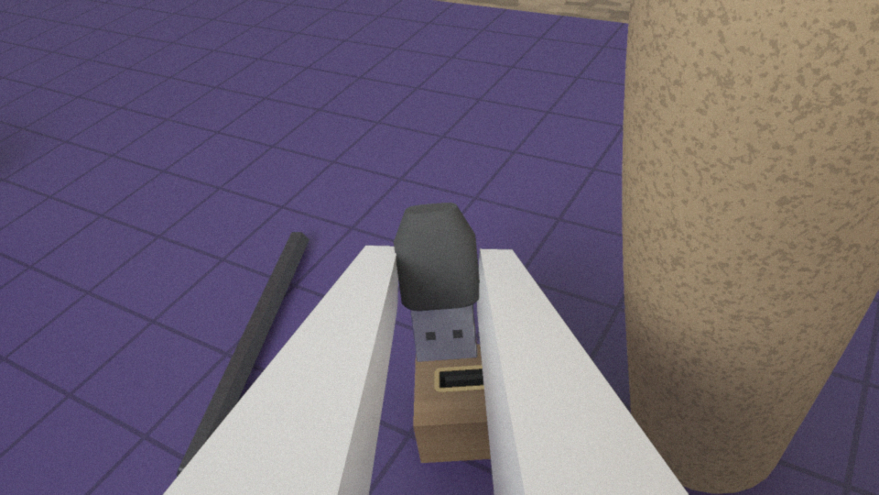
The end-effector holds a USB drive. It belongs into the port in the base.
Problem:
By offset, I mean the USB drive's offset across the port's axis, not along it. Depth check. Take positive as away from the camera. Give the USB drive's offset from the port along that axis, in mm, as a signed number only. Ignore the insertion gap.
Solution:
-5.2

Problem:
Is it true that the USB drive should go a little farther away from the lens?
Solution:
Yes

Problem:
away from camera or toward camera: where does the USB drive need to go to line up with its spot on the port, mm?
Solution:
away from camera, 5.2 mm

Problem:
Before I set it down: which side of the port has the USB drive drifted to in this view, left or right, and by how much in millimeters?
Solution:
Left, 3.4 millimeters

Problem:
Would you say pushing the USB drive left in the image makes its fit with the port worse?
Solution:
Yes

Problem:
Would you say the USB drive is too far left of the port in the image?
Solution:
Yes

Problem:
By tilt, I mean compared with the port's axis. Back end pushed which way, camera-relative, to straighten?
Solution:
Toward the camera.
